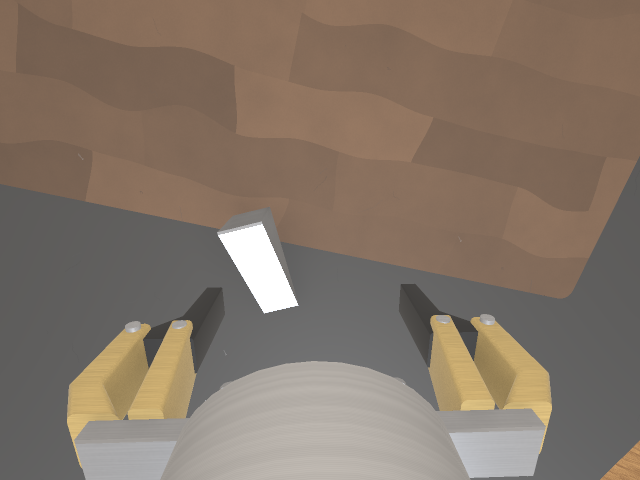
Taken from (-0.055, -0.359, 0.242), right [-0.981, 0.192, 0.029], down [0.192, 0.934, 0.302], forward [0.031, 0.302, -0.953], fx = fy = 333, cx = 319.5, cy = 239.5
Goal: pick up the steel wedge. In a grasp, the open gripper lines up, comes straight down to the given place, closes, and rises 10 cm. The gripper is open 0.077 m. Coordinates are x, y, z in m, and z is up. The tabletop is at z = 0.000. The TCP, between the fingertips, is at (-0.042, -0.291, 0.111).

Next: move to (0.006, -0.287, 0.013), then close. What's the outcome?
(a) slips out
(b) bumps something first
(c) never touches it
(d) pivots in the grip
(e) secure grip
e

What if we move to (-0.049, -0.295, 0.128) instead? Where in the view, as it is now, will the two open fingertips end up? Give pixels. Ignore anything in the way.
(228, 310) and (428, 306)

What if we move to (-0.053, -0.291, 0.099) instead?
(252, 284) and (415, 282)

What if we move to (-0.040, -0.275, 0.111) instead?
(229, 334) and (399, 330)

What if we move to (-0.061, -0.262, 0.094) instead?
(283, 328) and (433, 325)

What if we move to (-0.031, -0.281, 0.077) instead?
(224, 291) and (365, 289)

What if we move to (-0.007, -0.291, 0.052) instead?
(191, 265) and (317, 263)

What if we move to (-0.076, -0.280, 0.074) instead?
(306, 275) and (445, 272)
